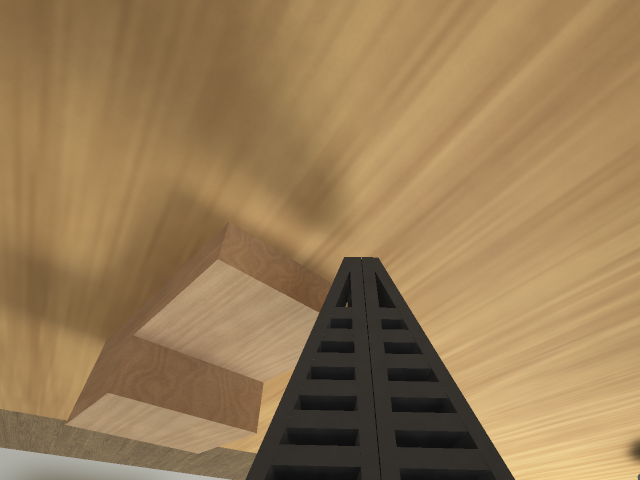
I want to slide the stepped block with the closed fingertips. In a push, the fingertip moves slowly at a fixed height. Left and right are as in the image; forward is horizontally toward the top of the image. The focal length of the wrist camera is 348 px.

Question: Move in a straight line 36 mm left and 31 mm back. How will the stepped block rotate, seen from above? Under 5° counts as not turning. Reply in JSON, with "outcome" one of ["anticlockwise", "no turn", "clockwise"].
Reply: {"outcome": "no turn"}
